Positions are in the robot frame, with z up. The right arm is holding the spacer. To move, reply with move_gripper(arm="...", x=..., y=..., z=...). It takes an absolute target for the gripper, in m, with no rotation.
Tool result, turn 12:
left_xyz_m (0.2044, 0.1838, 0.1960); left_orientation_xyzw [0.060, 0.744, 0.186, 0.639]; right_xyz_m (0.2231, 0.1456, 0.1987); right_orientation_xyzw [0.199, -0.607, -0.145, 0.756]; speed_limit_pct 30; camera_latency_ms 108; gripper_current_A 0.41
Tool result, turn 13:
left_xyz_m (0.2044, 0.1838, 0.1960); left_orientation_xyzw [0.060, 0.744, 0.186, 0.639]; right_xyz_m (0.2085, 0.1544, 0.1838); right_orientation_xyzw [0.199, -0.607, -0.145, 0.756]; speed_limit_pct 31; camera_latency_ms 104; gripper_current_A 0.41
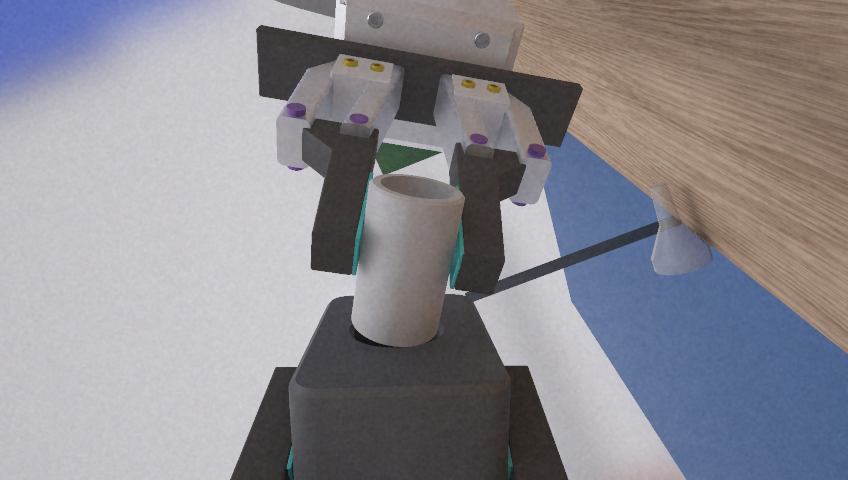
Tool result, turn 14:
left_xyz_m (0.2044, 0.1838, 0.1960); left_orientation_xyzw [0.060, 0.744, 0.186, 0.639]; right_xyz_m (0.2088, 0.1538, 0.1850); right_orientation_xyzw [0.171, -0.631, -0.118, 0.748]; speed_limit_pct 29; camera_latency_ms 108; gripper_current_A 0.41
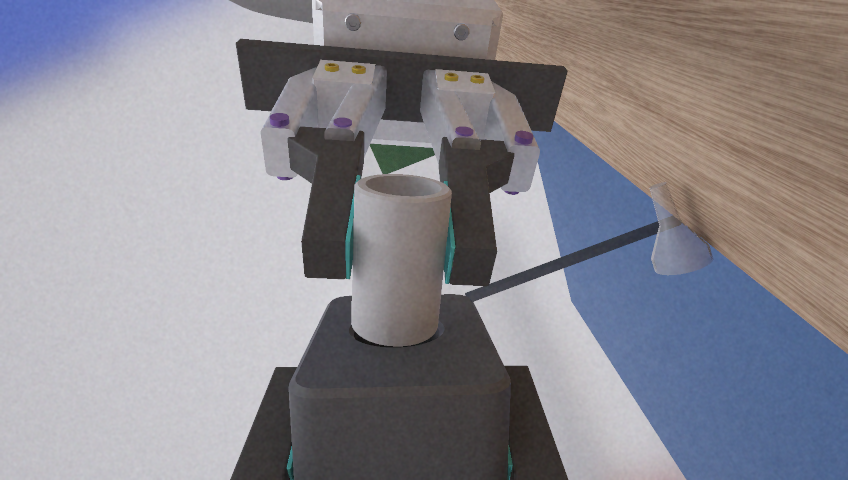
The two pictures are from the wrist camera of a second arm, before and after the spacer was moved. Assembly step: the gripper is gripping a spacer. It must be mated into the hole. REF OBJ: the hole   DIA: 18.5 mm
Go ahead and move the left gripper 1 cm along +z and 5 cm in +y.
move_gripper(arm="left", x=0.2044, y=0.2338, z=0.2060)
